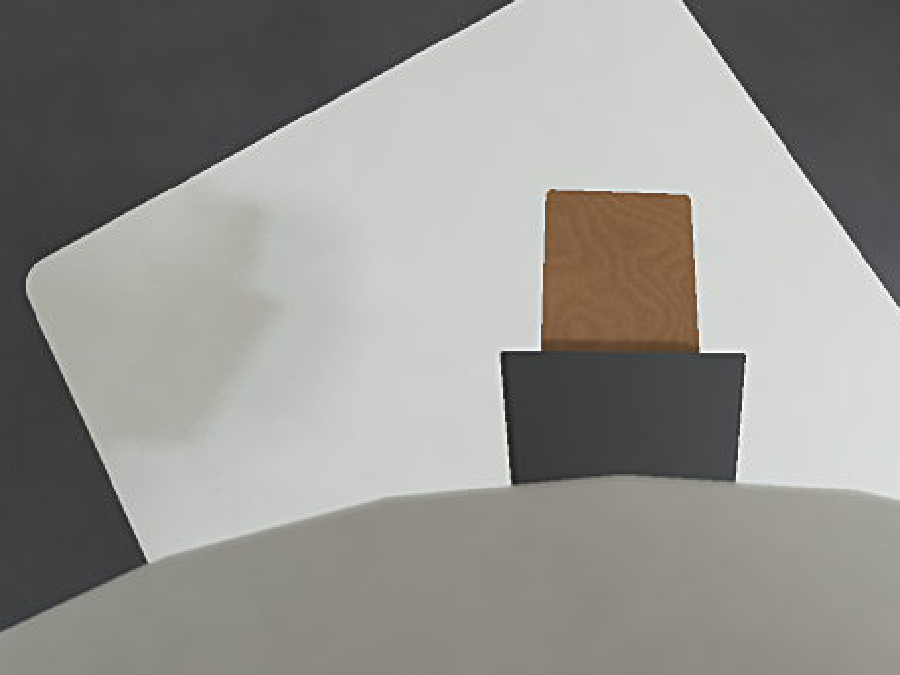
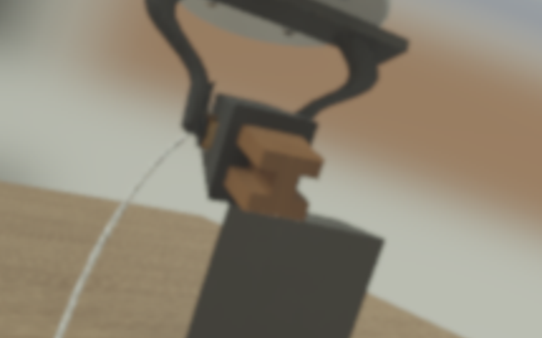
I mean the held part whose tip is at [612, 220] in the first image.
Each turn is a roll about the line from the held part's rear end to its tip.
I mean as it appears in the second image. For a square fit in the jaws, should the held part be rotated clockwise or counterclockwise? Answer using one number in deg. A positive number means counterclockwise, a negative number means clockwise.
-6
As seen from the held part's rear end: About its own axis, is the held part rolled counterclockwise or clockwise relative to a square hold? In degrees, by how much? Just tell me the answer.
6 deg clockwise
